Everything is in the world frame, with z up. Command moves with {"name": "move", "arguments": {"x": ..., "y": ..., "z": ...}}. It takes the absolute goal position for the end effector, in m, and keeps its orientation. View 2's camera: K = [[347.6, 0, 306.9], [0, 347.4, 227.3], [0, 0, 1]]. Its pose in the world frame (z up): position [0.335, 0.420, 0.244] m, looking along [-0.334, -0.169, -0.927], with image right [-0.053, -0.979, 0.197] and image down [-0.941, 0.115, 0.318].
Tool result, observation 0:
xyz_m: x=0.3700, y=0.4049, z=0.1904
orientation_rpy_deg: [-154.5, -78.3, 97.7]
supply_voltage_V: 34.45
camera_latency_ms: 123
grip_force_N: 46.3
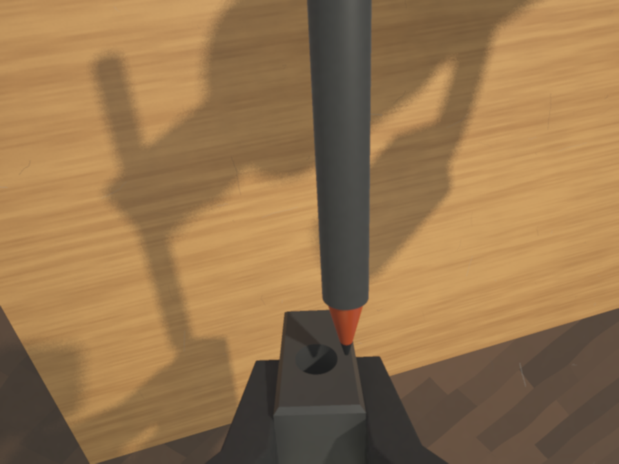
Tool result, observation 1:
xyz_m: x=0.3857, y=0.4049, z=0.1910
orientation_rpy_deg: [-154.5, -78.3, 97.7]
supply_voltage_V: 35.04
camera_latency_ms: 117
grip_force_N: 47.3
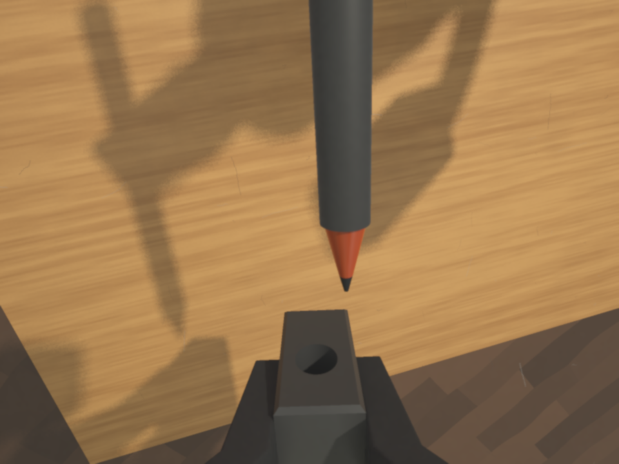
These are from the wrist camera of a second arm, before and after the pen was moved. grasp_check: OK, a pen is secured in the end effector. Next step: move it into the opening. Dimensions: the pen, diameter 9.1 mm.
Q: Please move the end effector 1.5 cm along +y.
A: {"name": "move", "arguments": {"x": 0.3857, "y": 0.4199, "z": 0.1910}}
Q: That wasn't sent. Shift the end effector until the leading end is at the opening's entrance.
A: {"name": "move", "arguments": {"x": 0.3665, "y": 0.4106, "z": 0.1859}}
